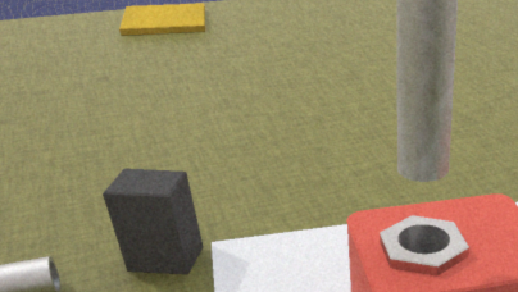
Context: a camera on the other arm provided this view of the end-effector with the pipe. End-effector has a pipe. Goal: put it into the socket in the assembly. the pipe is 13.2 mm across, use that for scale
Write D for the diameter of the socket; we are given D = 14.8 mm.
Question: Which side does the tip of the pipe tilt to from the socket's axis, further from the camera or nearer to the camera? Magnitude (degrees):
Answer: Further, 1°
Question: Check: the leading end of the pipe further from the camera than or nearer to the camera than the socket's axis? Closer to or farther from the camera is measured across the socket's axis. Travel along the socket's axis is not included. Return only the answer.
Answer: Nearer
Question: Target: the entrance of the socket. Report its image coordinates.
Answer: [424, 238]
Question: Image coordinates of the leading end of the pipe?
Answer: [423, 168]
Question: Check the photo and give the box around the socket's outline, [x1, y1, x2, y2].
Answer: [398, 224, 450, 253]
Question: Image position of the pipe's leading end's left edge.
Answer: [397, 168]
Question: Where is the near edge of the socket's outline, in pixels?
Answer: [423, 253]
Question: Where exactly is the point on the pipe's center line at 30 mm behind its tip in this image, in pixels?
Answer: [426, 50]
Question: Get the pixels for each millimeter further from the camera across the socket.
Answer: 2.0
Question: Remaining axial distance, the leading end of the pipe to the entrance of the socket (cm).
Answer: 2.4 cm
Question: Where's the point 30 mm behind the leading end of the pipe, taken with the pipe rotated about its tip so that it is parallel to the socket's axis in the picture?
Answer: [426, 49]
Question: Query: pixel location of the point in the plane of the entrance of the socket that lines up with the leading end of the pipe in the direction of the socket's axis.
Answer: [420, 246]
